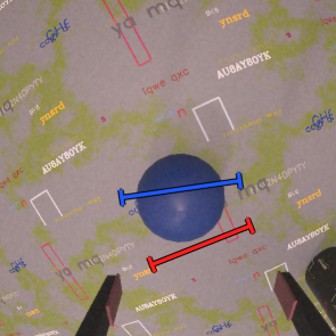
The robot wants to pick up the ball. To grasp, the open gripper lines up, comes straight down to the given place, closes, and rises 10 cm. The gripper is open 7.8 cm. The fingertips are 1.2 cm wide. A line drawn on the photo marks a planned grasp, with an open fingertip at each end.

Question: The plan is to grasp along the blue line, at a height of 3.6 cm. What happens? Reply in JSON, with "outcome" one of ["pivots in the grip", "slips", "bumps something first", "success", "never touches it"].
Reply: {"outcome": "success"}
